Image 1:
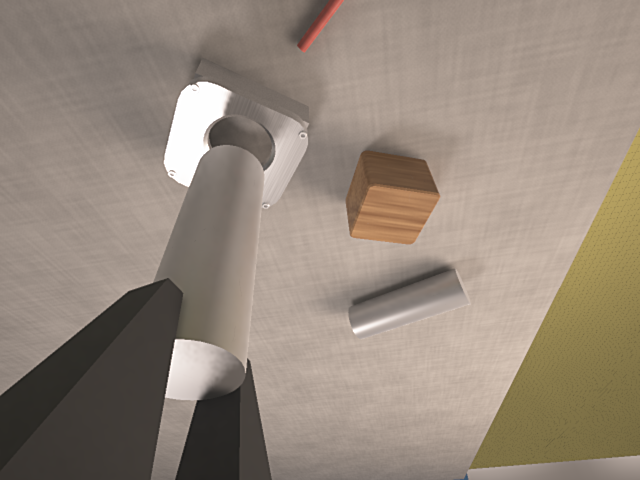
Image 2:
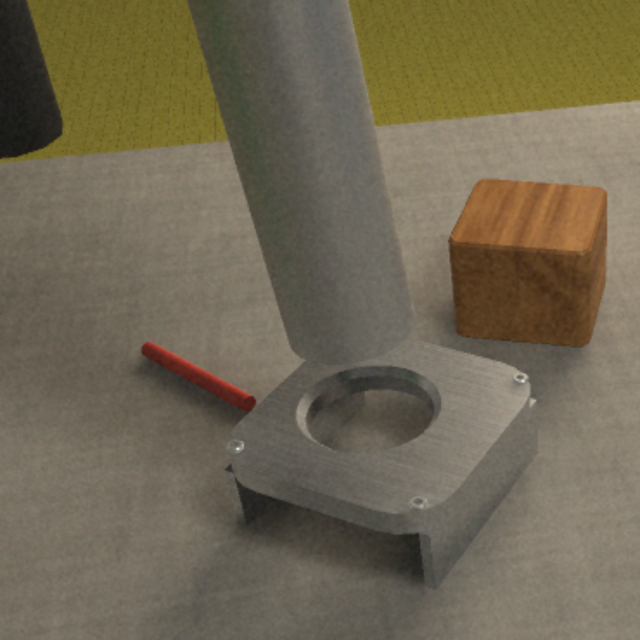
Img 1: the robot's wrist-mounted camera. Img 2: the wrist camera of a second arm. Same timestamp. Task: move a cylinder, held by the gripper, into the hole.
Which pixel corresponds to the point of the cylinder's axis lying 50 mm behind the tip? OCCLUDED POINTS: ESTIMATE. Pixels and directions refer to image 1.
[214, 248]

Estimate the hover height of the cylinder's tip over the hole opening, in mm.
24.7 mm

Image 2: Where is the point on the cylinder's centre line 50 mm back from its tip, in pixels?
[302, 131]

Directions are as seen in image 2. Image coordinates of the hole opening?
[369, 407]

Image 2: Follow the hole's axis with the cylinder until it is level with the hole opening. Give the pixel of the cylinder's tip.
[365, 409]

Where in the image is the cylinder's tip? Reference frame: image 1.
[230, 175]

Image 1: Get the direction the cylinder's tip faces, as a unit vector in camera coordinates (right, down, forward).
[-0.06, -0.66, 0.75]

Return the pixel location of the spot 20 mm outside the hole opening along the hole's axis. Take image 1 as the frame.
[234, 171]

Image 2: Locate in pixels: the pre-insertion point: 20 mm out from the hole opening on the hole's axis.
[359, 342]

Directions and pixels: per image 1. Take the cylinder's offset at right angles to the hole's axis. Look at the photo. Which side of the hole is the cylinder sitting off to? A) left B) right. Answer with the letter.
A

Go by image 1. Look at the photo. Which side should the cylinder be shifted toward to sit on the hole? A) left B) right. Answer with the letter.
B

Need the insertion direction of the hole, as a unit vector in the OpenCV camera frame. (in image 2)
[0.00, 0.77, 0.64]

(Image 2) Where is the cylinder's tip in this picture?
[352, 328]

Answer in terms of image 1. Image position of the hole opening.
[239, 148]

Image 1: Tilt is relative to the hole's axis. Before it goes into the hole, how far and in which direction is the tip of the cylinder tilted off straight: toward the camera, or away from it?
5° away from the camera

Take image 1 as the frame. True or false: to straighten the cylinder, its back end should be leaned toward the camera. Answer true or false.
false

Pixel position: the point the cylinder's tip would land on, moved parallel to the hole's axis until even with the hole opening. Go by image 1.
[237, 146]

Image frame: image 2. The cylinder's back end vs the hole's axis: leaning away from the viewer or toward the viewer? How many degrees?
Away, 2°

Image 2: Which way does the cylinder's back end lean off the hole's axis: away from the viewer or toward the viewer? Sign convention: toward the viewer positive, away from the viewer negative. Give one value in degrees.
-2
